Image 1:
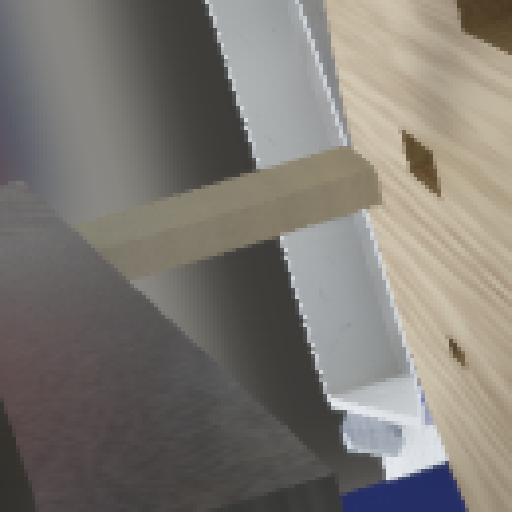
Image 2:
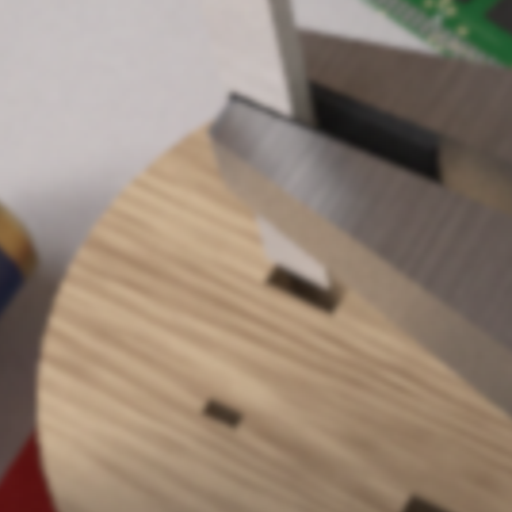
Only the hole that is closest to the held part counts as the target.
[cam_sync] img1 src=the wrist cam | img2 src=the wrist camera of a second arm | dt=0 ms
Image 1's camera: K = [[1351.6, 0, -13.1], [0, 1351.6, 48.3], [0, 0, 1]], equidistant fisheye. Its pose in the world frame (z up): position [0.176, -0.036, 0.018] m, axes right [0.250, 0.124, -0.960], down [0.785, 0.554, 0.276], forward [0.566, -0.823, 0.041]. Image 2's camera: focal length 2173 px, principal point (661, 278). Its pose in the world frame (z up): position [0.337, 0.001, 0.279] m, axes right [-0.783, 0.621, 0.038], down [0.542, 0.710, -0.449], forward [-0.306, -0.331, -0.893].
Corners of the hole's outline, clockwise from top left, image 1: (398, 125), (432, 151), (442, 201), (408, 171)
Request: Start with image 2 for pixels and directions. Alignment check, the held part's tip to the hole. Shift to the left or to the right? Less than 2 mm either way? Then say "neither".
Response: neither
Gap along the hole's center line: 6.3 mm
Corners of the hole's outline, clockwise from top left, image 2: (282, 253), (351, 286), (332, 316), (262, 282)
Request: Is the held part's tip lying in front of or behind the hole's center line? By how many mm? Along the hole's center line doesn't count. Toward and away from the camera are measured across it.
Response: 0.6 mm behind
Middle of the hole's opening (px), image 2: (307, 284)
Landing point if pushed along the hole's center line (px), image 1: (418, 156)
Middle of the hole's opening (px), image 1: (420, 162)
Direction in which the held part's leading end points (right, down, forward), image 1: [0.96, -0.28, -0.04]
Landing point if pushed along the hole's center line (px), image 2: (309, 280)
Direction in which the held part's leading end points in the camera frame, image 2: [-0.04, 0.45, 0.89]
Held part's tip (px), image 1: (365, 172)
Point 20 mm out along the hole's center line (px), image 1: (248, 214)
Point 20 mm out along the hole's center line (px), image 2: (292, 222)
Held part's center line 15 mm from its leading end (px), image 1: (236, 212)
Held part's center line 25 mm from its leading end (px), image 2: (286, 180)
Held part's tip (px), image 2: (304, 262)
